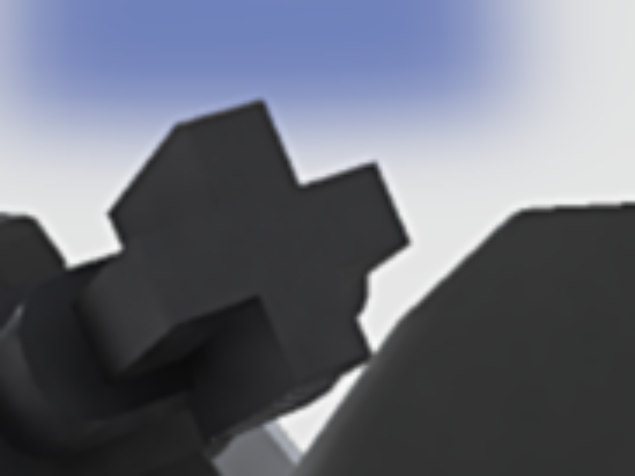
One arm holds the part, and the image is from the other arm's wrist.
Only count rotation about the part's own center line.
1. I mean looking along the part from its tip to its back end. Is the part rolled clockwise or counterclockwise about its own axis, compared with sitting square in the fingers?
clockwise

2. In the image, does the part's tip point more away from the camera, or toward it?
toward

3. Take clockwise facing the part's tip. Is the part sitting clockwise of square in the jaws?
yes
